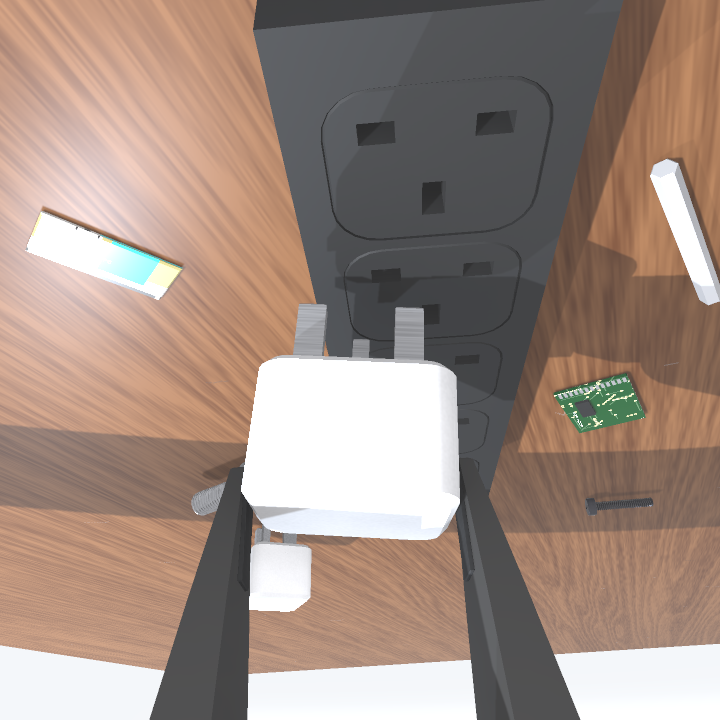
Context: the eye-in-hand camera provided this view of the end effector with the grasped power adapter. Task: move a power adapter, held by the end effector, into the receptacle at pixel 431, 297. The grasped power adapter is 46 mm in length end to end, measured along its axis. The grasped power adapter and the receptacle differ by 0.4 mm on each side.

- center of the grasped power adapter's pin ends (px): (361, 330)
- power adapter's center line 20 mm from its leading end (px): (357, 405)
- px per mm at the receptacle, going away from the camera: 2.5
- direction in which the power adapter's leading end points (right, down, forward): [0.06, -0.87, 0.49]
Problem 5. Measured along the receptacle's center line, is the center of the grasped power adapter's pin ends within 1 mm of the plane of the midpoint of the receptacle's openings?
no
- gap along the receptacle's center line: 10.2 mm
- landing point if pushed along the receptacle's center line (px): (360, 297)
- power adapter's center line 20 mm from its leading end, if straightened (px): (363, 402)
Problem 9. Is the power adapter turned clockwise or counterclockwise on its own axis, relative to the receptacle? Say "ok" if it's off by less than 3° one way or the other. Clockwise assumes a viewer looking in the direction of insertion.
clockwise
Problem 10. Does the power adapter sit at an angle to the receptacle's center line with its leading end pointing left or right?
right
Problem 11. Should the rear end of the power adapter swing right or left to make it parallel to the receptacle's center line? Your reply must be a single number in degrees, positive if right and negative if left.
5
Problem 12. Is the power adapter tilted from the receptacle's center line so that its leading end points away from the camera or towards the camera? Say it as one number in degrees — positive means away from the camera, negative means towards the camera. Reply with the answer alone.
-4
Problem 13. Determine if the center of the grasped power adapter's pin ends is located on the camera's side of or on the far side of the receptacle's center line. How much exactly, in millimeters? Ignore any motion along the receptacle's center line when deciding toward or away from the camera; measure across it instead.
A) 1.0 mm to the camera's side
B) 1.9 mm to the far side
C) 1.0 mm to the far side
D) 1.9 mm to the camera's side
D
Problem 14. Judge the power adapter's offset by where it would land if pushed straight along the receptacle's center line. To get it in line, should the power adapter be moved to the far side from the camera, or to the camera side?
To the far side from the camera, 1.9 mm.
